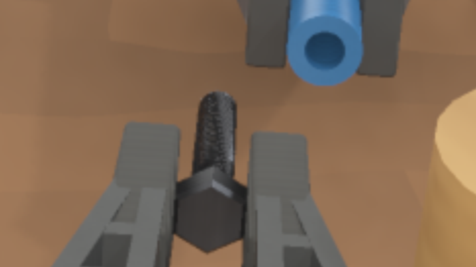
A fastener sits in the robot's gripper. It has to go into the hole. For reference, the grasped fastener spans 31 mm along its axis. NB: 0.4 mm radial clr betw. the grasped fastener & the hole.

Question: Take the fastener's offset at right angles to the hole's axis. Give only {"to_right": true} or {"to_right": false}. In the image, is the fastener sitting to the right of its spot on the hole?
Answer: {"to_right": false}
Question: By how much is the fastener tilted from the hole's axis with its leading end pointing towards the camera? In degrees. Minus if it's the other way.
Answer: 0
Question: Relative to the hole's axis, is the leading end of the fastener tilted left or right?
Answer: Left
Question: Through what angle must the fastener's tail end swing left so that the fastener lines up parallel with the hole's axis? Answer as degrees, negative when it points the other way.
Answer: 3
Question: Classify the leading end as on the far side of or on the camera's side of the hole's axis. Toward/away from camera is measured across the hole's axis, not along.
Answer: Far side
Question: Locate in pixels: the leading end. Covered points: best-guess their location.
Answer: (217, 108)
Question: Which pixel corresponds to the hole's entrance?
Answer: (324, 51)
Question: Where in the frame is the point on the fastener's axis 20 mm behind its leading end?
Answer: (212, 175)
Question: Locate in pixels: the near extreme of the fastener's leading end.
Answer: (219, 90)
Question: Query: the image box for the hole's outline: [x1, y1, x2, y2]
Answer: [304, 31, 345, 70]
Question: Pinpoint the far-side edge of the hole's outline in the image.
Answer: (322, 70)
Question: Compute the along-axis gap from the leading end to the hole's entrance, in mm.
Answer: 20.7
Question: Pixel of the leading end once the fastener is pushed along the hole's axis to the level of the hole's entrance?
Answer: (228, 52)
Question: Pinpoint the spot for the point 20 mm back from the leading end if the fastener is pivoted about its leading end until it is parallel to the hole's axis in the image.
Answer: (205, 173)
